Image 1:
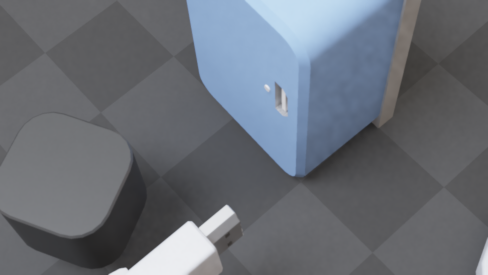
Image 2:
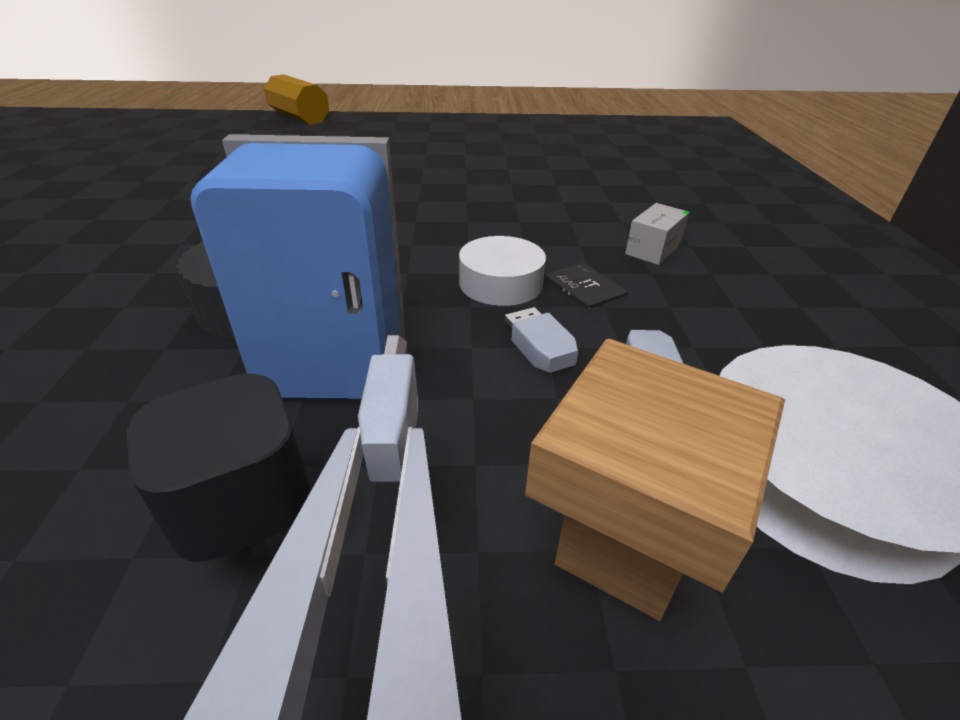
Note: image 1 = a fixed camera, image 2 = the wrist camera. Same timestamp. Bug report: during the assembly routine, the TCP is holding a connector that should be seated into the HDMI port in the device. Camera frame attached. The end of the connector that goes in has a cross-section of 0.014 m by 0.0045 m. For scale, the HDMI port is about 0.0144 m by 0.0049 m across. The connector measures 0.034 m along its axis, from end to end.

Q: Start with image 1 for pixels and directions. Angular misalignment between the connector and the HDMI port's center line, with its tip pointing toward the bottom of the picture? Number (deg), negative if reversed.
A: -1
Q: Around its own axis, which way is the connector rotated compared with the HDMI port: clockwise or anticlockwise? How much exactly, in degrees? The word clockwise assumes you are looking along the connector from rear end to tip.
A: Anticlockwise, 1°
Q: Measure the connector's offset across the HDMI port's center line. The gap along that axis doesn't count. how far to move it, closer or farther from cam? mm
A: farther, 5.6 mm
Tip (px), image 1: [236, 221]
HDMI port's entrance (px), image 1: [281, 101]
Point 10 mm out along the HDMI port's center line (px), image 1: [251, 124]
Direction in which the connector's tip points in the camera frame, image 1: [0.76, -0.61, 0.23]
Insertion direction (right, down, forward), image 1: [0.76, -0.59, 0.25]
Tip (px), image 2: [399, 356]
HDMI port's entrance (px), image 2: [353, 293]
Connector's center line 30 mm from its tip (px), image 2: [385, 447]
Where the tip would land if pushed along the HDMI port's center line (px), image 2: [411, 295]
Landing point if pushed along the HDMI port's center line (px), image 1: [327, 147]
